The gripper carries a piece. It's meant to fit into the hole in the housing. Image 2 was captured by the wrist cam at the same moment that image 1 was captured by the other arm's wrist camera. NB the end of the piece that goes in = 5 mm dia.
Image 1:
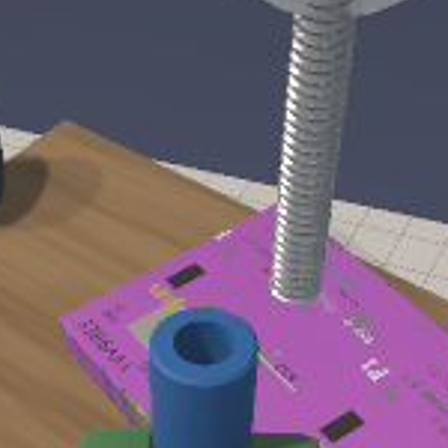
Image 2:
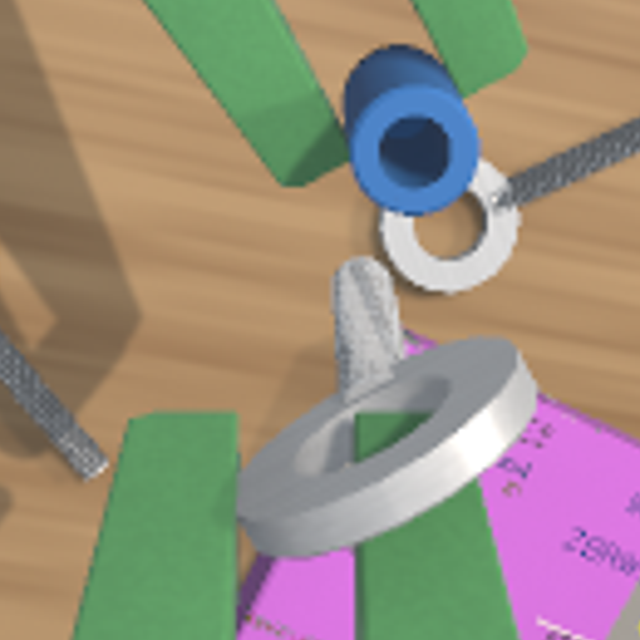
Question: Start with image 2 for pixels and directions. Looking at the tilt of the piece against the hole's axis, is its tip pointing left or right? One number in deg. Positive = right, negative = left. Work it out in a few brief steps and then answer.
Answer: Tip at (362, 285)
30 mm back along its center line: (377, 403)
If it were straight, that would be at (377, 403)
The difference has a component of 0.0 px right
At about 15.49 px/mm, that's 0.0 / 15.49 = 0.0 mm
Its tail end leans asin(0.0 / 30) = 0° that way
Answer: 0
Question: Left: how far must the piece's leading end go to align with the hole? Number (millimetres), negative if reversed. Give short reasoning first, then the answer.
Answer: Tip at (362, 285), hole at (414, 152)
Gap along the axis ≈ 0.1 mm
Pushed straight in, it lands at (362, 285)
Its miss has a component of 50.8 px left
Scale that way ≈ 12.69 px/mm
Offset = 50.8 / 12.69 = 4.0 mm
Answer: -4.0
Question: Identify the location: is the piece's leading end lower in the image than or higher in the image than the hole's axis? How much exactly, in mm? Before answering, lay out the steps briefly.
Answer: Tip at (362, 285), hole at (414, 152)
Gap along the axis ≈ 0.1 mm
Pushed straight in, it lands at (362, 285)
Its miss has a component of 132.8 px toward the bottom of the picture
Scale that way ≈ 12.53 px/mm
Offset = 132.8 / 12.53 = 10.6 mm
Answer: 10.6 mm lower
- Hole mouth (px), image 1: (204, 342)
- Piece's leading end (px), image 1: (295, 288)
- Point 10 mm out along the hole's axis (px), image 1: (206, 258)
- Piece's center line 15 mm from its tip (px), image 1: (309, 156)
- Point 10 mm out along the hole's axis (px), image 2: (423, 178)
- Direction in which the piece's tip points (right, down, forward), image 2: [-0.01, -0.36, 0.93]
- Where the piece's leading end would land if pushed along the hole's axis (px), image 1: (295, 289)
